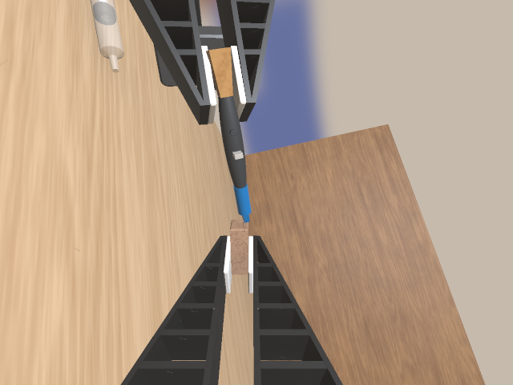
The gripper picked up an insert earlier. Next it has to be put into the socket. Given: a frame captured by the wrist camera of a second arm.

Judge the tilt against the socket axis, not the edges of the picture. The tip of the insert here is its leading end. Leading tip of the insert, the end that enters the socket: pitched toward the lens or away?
Away
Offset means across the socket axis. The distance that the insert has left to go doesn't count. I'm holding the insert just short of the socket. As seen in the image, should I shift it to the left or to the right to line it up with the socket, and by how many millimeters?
To the left, 3.0 mm
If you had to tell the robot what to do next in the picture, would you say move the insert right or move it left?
I'd say move it left.
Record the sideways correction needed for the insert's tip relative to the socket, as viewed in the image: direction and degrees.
Left, 7°
